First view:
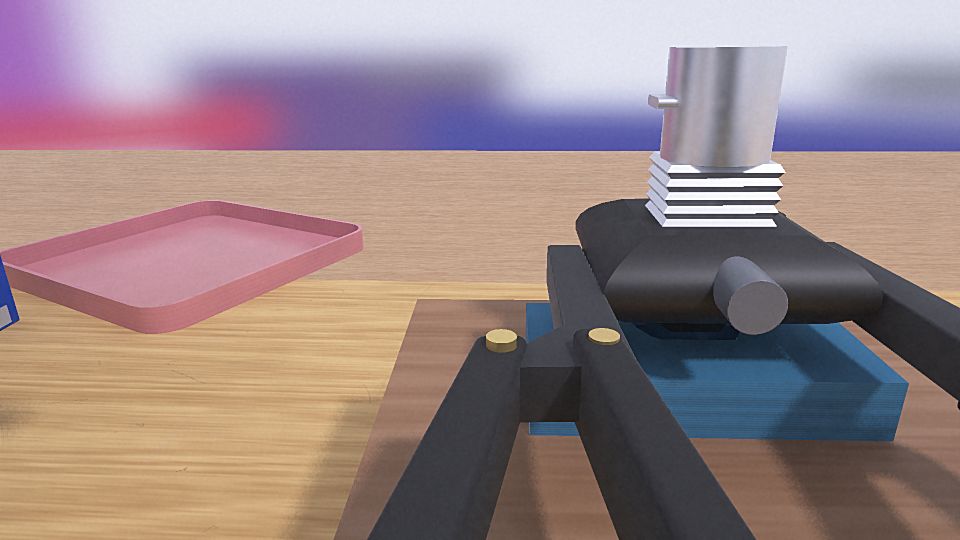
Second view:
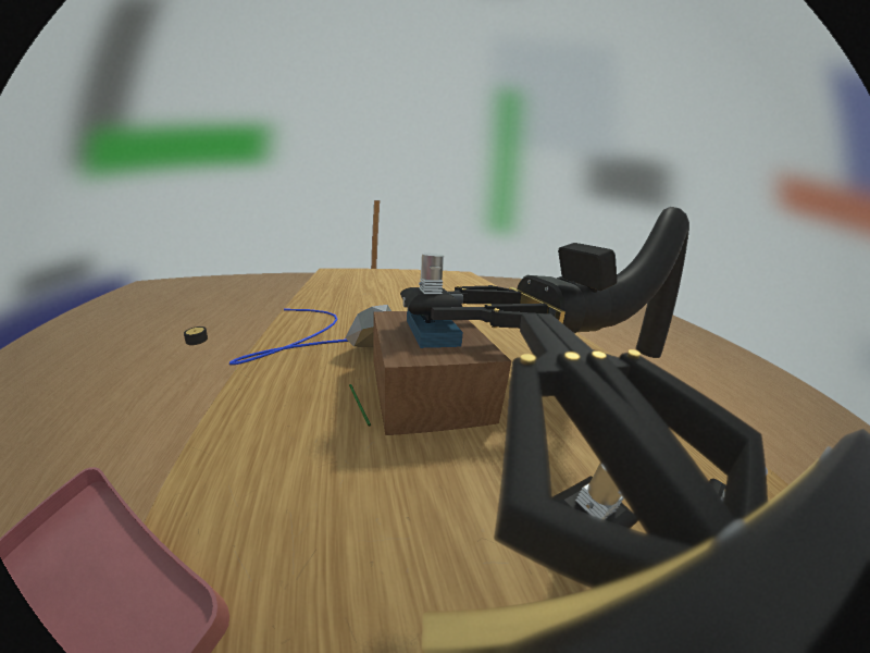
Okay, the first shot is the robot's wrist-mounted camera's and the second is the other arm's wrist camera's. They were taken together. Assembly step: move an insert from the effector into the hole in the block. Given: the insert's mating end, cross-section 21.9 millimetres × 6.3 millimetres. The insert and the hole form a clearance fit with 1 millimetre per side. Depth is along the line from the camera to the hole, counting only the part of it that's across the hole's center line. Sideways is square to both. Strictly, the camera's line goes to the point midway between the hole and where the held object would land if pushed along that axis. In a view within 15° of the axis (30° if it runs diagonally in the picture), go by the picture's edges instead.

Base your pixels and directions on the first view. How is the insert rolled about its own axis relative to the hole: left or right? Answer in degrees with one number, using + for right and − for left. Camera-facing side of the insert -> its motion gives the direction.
0

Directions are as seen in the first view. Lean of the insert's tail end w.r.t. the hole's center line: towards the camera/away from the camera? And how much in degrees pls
0°

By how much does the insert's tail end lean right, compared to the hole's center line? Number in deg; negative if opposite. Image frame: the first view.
0

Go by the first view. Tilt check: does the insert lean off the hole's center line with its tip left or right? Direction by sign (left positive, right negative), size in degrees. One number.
0

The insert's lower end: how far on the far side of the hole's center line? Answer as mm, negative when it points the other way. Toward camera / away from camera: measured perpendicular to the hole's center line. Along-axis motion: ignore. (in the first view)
-0.3

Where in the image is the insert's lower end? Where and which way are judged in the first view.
(693, 327)

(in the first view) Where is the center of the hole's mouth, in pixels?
(691, 329)

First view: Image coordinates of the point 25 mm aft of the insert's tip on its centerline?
(705, 222)

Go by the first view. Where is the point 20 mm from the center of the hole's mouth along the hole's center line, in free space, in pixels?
(701, 247)

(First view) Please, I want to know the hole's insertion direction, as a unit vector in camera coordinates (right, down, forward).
[0.01, 0.94, 0.35]

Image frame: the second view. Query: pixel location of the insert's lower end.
(428, 318)

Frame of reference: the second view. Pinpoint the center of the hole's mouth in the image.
(428, 318)

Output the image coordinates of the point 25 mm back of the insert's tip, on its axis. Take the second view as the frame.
(430, 292)

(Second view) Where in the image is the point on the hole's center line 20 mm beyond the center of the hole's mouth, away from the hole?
(429, 298)

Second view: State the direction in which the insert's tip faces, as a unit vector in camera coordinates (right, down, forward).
[-0.07, 0.94, 0.33]

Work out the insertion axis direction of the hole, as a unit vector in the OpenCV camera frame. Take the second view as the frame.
[-0.07, 0.94, 0.33]

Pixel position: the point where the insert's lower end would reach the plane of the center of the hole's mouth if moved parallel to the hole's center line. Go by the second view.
(428, 318)

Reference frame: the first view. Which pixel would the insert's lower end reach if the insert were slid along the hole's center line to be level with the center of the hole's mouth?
(692, 330)
